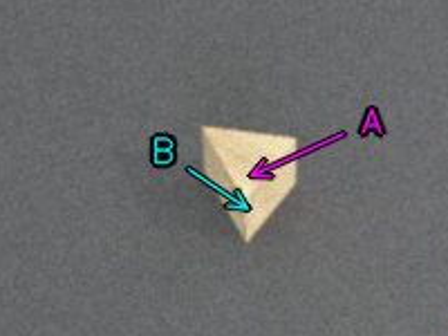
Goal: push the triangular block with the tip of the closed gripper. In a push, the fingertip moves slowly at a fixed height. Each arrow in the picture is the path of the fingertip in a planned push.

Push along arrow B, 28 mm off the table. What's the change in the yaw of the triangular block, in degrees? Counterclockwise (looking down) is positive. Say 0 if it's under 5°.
17
